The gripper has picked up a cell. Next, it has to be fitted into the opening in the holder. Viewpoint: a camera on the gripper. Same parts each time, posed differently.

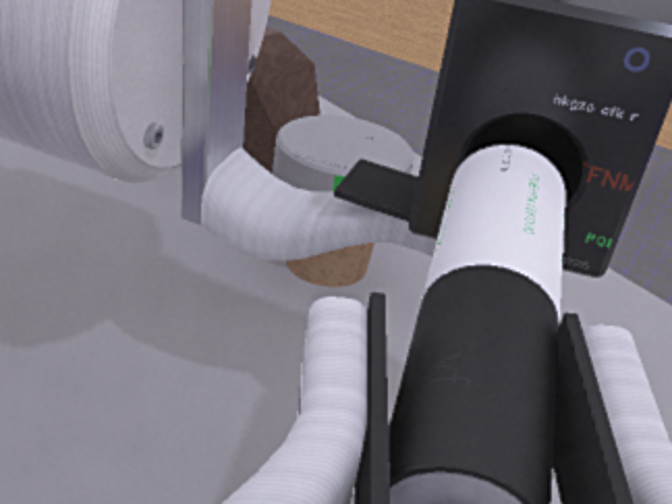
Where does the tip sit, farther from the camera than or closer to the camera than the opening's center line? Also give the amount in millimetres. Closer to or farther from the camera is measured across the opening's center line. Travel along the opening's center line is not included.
farther, 1 mm
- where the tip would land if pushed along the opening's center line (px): (510, 176)
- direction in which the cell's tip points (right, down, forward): [0.22, -0.53, 0.81]
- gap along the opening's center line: 6 mm

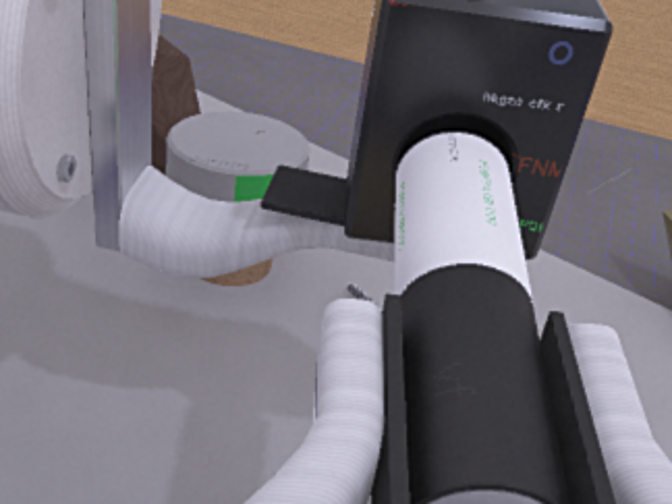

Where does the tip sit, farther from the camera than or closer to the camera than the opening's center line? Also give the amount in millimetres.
closer, 2 mm
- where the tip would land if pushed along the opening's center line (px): (449, 159)
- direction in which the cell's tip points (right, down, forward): [0.04, -0.59, 0.81]
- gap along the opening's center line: 6 mm

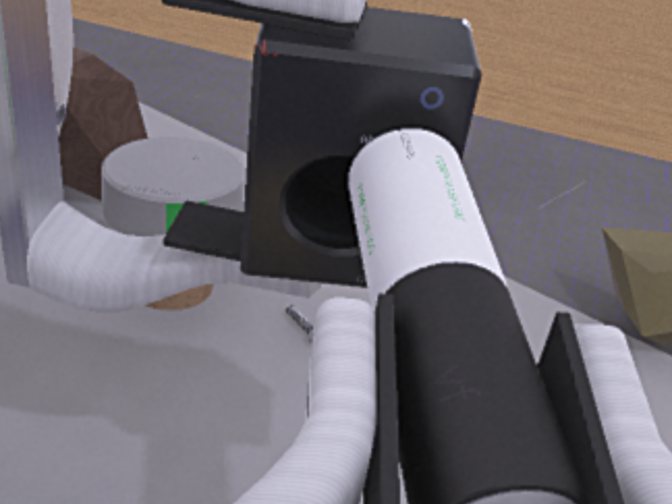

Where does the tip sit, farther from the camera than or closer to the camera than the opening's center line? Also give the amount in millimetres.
closer, 10 mm
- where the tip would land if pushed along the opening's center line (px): (403, 159)
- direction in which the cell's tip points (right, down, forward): [-0.11, -0.60, 0.79]
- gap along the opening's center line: 5 mm

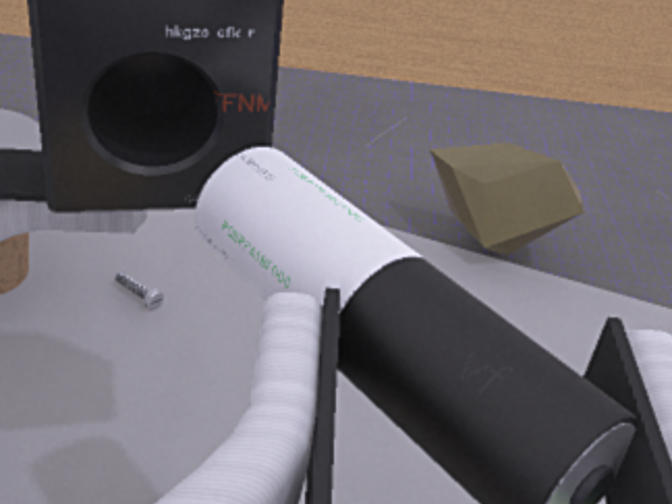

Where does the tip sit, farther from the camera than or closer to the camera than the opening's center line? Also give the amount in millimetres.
farther, 10 mm
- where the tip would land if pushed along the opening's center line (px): (236, 159)
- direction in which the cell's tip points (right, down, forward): [-0.64, -0.48, 0.60]
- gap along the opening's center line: 12 mm

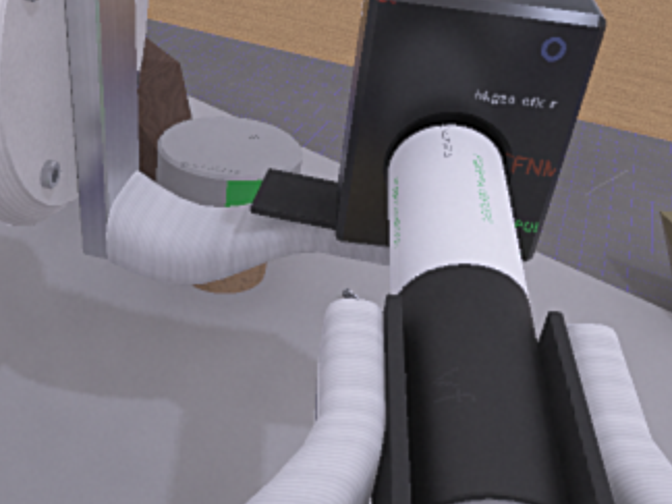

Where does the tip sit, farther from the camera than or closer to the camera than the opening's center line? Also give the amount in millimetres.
closer, 2 mm
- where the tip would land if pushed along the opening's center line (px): (443, 160)
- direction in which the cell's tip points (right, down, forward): [0.02, -0.62, 0.79]
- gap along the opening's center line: 4 mm

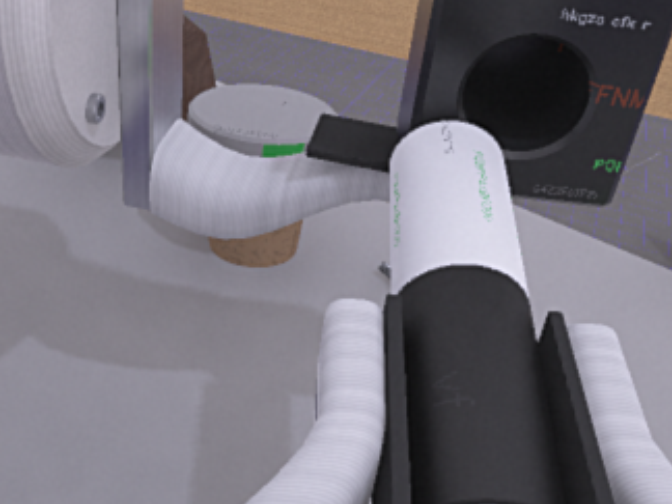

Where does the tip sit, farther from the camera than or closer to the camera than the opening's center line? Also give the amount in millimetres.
farther, 8 mm
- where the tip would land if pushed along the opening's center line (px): (445, 164)
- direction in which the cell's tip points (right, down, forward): [0.02, -0.64, 0.77]
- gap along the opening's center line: 1 mm

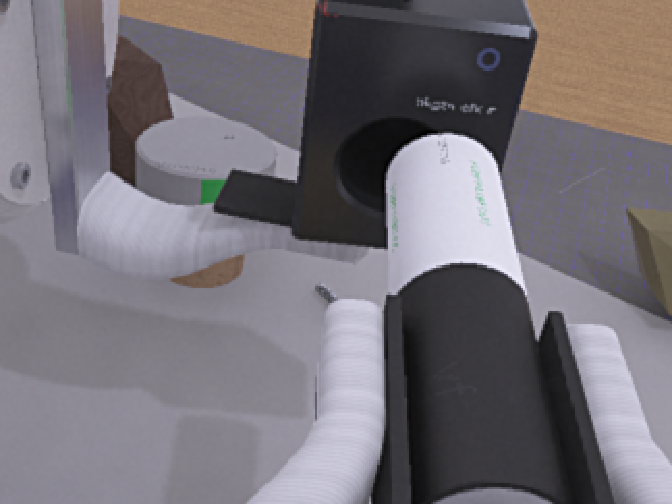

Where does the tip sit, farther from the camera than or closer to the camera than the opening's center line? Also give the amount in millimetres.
closer, 4 mm
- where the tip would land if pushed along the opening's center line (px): (437, 147)
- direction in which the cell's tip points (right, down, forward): [0.01, -0.58, 0.81]
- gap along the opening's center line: 11 mm
